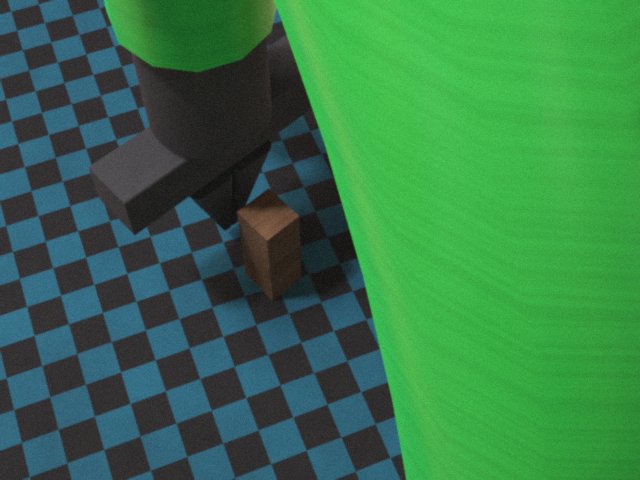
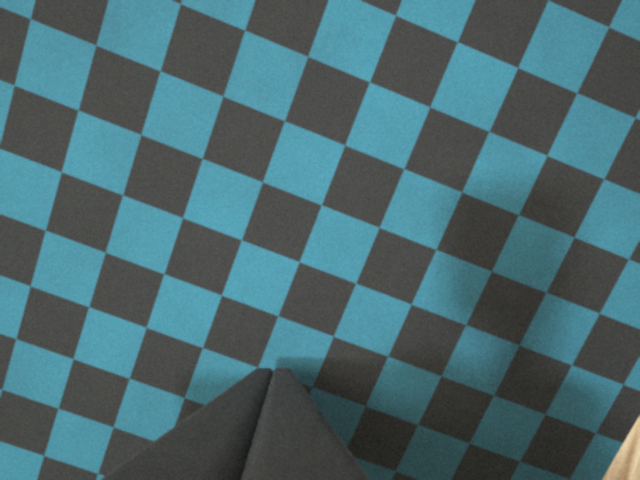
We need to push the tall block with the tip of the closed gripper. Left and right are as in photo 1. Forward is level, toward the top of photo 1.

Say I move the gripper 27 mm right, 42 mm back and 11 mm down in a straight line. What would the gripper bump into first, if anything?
The tall block
